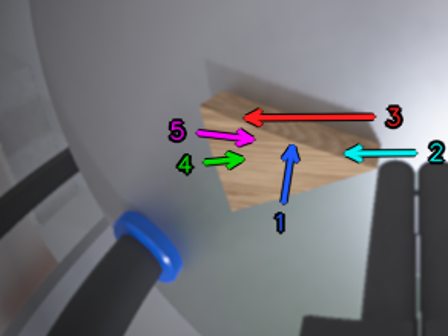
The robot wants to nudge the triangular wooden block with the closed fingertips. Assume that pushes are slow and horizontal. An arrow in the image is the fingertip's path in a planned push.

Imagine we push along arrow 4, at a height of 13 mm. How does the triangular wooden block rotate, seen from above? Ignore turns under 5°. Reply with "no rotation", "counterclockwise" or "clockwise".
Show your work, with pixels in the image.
The push goes from (205, 162) to (240, 159).
In the image, it goes mostly right.
The center of mass is at (270, 154).
The push's line passes through the center of mass.
Pushing right, through the center of mass, slides it with almost no turn.
Answer: no rotation
